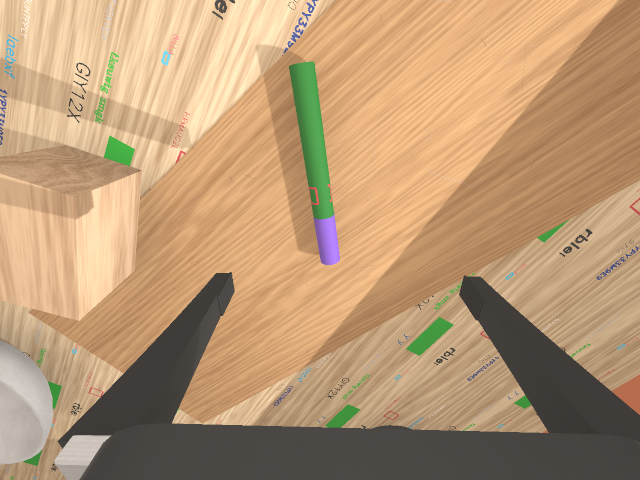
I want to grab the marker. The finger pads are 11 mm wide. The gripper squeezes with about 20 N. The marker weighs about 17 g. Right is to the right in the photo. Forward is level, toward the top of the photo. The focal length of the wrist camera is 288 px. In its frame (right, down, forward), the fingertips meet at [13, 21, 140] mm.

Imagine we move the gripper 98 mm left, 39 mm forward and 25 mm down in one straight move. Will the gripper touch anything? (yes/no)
no

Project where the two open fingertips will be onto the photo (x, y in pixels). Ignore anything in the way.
[47, 188] and [261, 190]

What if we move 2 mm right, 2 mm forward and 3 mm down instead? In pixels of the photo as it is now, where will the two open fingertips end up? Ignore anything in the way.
[238, 275] and [462, 278]

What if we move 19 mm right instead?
[272, 282] and [501, 285]

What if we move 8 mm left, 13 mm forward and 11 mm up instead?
[203, 270] and [459, 273]

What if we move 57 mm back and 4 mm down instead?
[248, 358] and [437, 362]

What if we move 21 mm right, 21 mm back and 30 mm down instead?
[287, 282] and [468, 285]

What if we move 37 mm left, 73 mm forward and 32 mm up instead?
[33, 129] and [430, 130]

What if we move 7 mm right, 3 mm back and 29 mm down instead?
[259, 258] and [451, 260]

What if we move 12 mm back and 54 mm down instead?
[259, 251] and [423, 253]
